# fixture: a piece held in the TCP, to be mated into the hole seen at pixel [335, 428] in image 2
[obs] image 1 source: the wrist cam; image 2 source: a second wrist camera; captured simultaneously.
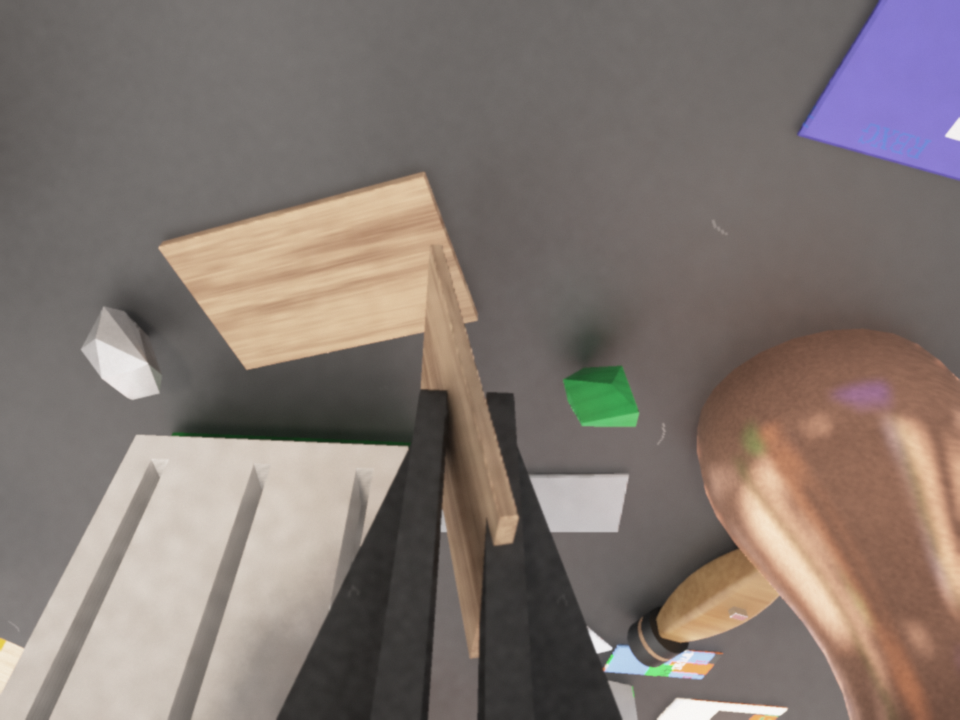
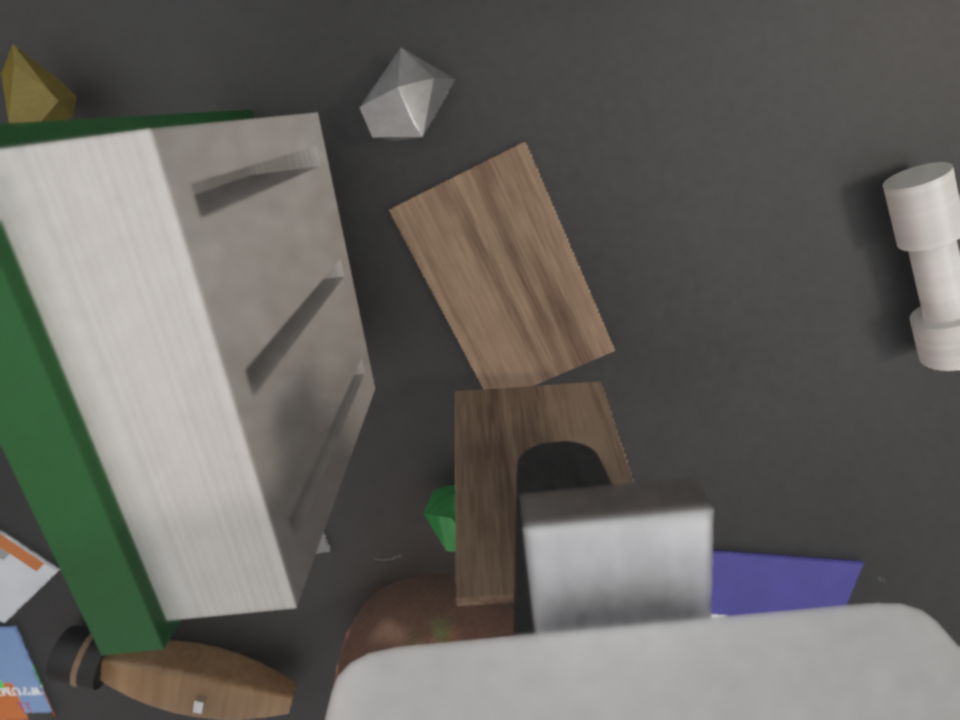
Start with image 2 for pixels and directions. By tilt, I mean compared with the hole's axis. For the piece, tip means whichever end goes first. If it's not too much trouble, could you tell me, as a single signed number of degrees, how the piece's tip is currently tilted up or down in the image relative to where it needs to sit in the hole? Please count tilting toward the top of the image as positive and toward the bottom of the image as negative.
+2°

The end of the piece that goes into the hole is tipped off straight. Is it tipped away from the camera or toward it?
toward

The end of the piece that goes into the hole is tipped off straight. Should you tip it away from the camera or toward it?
away

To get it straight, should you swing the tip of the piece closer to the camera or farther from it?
farther

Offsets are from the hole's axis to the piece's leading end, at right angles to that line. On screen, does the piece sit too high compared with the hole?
No

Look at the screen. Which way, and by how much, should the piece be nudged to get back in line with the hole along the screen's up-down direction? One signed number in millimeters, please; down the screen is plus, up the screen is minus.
-13.3 mm

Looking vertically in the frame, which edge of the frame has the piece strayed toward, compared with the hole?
The bottom edge

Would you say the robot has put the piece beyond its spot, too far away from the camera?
Yes

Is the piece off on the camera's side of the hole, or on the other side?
the other side

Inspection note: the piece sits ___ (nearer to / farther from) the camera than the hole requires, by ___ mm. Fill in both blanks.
Farther from, 18.6 mm
